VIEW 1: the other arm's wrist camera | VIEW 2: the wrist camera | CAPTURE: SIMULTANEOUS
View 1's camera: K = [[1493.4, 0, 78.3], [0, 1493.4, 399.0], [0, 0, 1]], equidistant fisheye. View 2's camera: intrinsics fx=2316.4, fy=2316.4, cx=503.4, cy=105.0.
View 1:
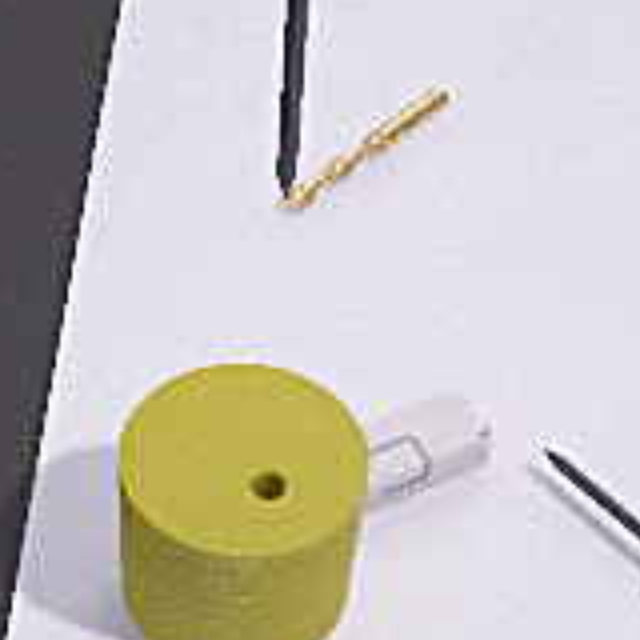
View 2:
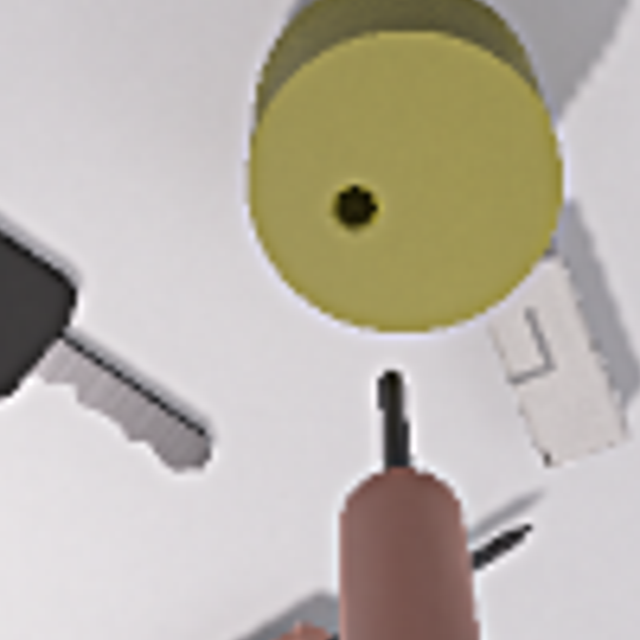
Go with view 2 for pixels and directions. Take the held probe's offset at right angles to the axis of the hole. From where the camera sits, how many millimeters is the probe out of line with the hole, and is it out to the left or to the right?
3 mm, to the right
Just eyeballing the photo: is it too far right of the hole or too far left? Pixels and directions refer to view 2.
It's too far right.
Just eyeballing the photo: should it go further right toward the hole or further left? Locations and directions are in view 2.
It should go further left.
